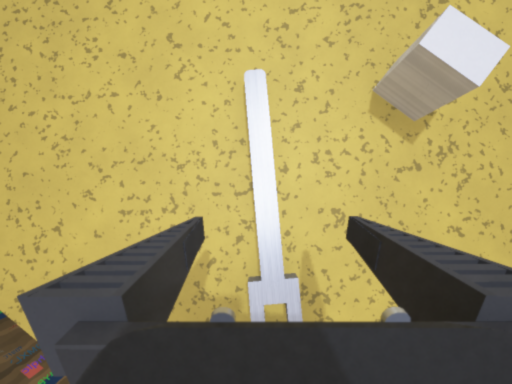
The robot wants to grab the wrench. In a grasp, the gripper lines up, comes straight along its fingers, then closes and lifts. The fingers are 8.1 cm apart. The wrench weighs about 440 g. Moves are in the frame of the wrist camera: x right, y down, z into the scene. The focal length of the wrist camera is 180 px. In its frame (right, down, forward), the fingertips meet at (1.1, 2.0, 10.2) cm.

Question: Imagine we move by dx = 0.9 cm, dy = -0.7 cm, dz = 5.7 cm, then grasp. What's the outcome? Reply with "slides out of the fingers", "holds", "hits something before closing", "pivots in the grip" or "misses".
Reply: holds

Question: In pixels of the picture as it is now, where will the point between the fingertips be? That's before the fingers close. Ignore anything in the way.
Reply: (279, 206)

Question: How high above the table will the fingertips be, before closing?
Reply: 0.7 cm
